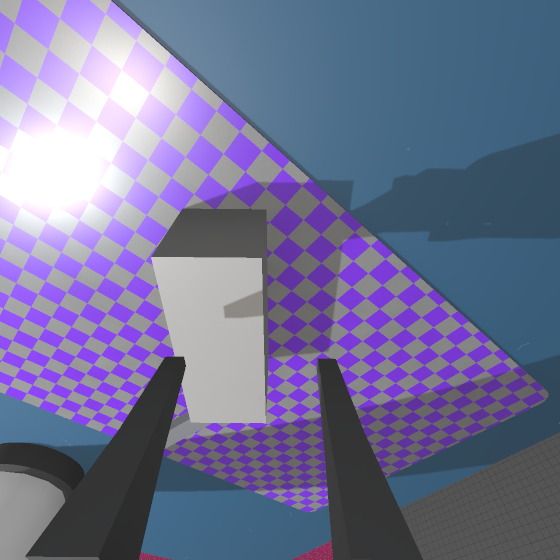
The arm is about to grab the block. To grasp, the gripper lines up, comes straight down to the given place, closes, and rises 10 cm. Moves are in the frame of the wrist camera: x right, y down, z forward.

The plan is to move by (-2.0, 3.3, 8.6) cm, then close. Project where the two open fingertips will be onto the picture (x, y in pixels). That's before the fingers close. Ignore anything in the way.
(192, 378) and (272, 379)

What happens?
It's held firmly, and lifts cleanly.

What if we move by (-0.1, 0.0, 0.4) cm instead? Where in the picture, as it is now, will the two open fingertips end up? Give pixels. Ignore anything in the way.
(184, 358) and (312, 360)

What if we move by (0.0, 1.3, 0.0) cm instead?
(184, 393) and (317, 395)

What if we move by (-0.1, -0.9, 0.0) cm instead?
(181, 339) and (313, 340)

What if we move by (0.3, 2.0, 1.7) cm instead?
(203, 396) and (320, 398)

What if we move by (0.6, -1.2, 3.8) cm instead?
(218, 319) and (320, 320)

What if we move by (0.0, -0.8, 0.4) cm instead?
(187, 339) and (316, 341)

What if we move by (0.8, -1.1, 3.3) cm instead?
(220, 322) and (325, 323)
